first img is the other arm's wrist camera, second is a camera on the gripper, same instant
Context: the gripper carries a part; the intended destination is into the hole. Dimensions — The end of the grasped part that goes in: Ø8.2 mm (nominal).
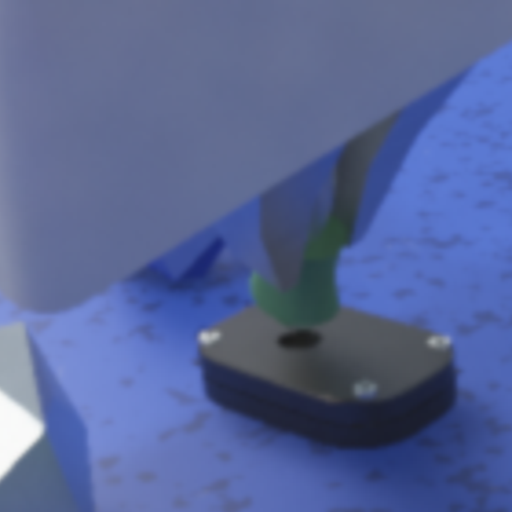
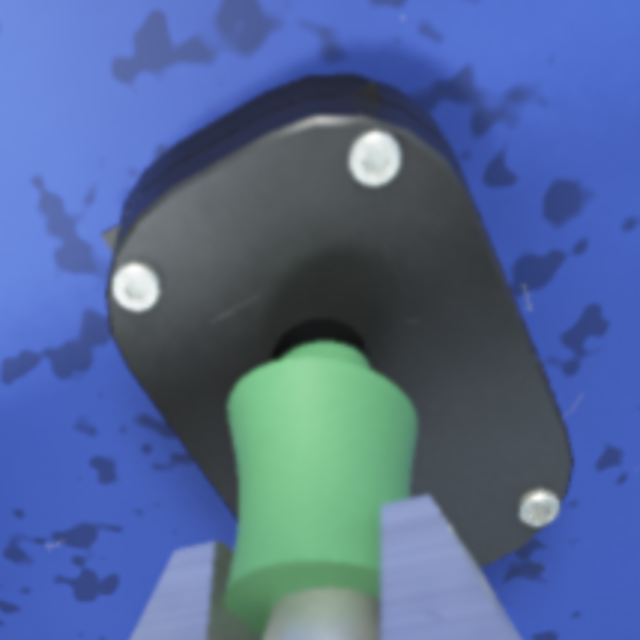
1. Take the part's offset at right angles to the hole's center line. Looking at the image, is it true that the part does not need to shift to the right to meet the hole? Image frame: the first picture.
No

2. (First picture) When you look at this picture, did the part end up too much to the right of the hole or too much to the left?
left

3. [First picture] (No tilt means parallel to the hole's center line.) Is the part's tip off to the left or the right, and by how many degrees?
The left, 6°

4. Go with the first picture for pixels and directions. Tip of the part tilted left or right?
Left
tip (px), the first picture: [293, 313]
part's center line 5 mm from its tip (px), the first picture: [294, 295]
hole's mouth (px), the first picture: [299, 339]
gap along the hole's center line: 4.7 mm
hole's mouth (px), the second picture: [319, 364]
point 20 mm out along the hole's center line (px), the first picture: [291, 244]
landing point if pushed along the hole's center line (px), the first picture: [295, 335]
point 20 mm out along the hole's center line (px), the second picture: [332, 497]
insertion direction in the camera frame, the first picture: [0.00, 0.93, 0.36]
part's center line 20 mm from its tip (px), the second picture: [327, 578]
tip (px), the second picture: [322, 370]

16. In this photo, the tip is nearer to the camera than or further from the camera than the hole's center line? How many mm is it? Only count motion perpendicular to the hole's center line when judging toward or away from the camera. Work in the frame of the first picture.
further, 2.1 mm

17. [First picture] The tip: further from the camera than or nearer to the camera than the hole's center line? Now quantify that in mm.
further, 2.1 mm

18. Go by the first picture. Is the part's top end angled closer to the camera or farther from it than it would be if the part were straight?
It's angled closer to the camera.
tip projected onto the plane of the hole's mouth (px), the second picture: [320, 342]

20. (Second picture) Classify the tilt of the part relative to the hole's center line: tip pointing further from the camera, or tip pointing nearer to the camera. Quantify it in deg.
nearer, 23°
